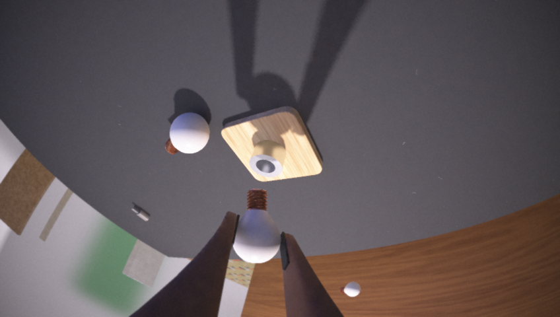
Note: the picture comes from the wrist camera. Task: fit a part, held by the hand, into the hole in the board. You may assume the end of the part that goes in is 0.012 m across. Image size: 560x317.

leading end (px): [257, 191]
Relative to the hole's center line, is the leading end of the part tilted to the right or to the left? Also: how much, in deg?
left, 16°
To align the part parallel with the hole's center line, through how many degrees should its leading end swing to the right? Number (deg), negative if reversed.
16
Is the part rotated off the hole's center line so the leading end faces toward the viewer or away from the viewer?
toward
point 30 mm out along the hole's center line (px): [252, 206]
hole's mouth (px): [265, 166]
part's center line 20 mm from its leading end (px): [256, 225]
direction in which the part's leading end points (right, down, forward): [-0.01, -0.91, 0.41]
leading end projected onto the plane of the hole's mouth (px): [265, 166]
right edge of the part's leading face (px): [267, 192]
